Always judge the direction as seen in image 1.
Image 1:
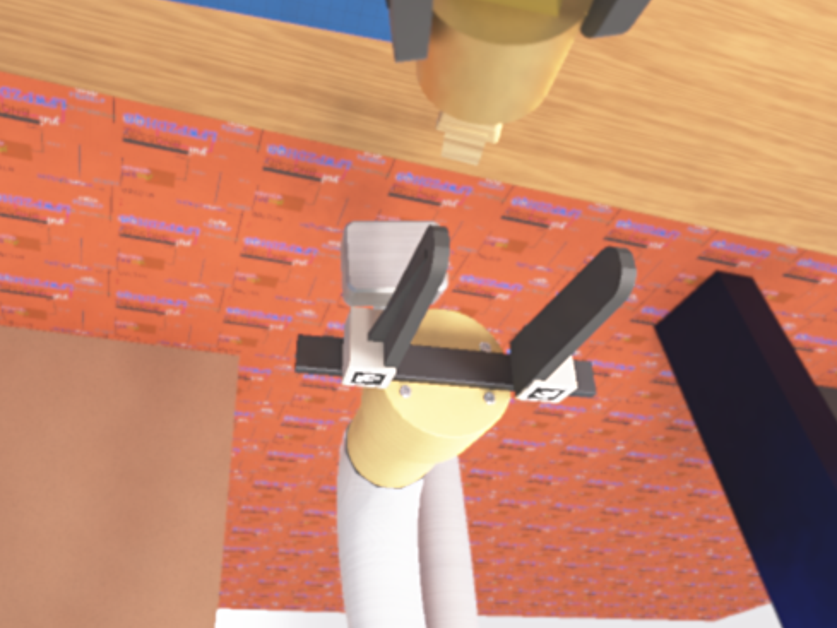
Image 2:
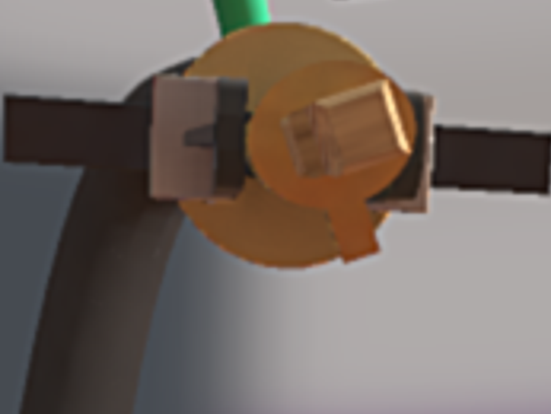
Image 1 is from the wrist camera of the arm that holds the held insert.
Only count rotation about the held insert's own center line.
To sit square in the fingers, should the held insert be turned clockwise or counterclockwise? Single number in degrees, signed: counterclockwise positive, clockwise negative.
21
